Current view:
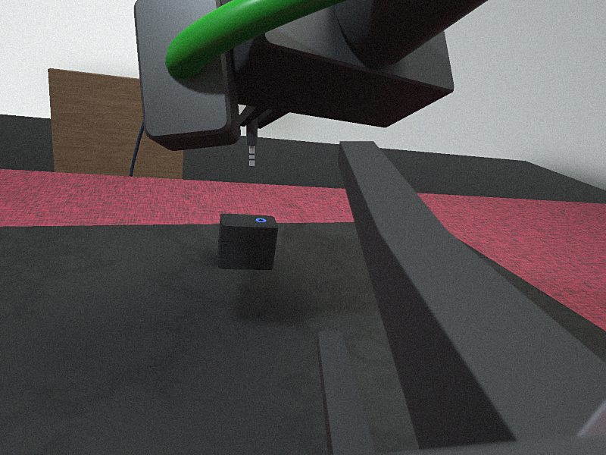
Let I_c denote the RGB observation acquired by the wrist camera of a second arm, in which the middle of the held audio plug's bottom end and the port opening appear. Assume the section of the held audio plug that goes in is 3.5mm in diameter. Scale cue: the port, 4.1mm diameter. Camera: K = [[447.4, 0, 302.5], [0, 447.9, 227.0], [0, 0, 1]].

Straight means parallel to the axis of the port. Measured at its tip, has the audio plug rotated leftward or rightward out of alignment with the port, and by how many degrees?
Rightward, 5.5°
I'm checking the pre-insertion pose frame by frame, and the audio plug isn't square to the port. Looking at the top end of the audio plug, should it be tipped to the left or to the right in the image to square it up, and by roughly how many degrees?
To the right, about 5.5°
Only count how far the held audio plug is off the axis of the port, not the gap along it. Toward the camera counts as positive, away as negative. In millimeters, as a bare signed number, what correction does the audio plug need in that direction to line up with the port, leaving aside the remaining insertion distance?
-20.5
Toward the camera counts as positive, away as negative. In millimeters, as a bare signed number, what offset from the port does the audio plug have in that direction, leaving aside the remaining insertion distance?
20.5
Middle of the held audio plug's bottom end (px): (251,166)
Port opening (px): (260,220)
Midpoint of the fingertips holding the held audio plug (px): (248,123)
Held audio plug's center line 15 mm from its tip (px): (251,143)
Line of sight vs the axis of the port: 68.7°
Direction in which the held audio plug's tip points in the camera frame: [-0.03, 0.97, 0.24]
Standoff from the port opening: 45.6 mm
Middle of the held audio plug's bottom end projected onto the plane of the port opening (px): (245,229)
